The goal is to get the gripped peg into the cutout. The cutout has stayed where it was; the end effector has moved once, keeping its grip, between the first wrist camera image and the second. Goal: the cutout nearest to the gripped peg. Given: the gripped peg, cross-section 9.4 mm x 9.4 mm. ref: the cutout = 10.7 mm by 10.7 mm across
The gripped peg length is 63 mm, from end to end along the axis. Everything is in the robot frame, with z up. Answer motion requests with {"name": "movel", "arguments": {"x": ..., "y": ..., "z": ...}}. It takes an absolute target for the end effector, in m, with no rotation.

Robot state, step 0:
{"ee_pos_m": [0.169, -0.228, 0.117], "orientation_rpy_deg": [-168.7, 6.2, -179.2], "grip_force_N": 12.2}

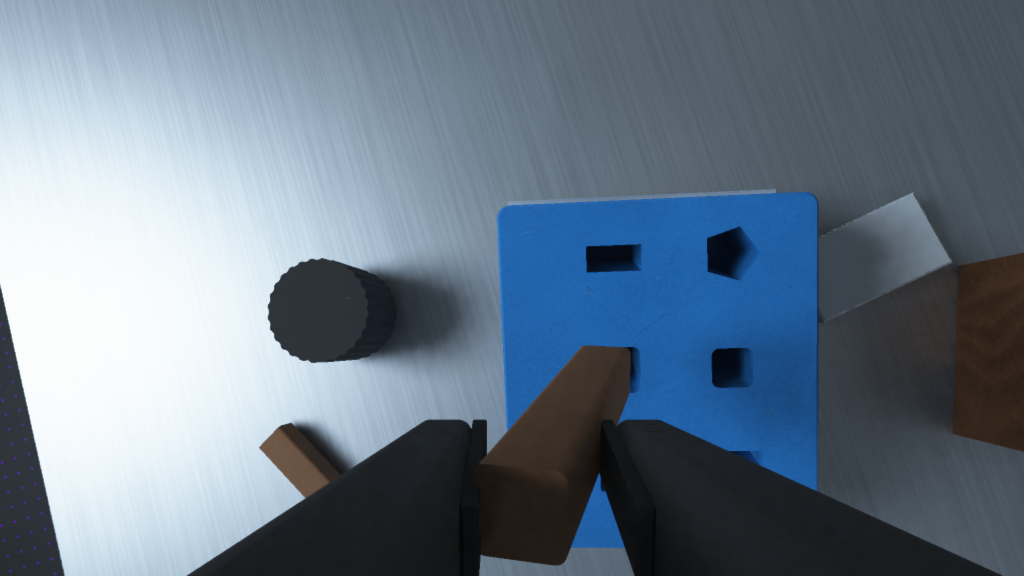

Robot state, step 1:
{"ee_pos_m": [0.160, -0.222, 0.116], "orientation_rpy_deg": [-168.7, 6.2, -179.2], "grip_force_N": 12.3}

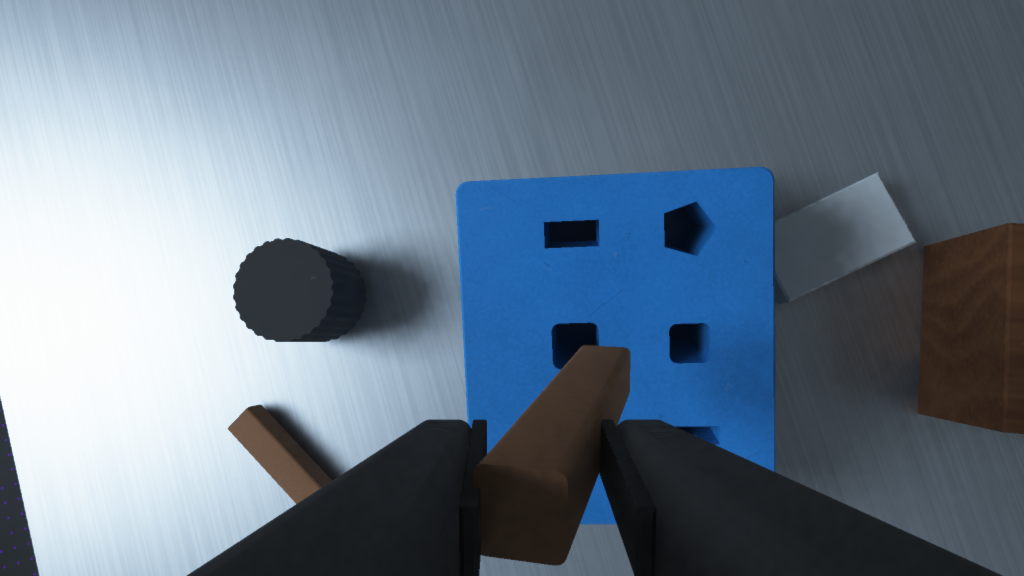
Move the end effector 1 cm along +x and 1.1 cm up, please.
{"name": "movel", "arguments": {"x": 0.170, "y": -0.222, "z": 0.127}}
